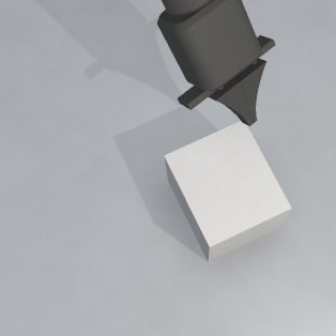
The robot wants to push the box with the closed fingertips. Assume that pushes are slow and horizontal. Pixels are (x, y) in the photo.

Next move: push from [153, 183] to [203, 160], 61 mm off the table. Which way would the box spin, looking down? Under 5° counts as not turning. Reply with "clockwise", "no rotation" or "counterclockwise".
clockwise
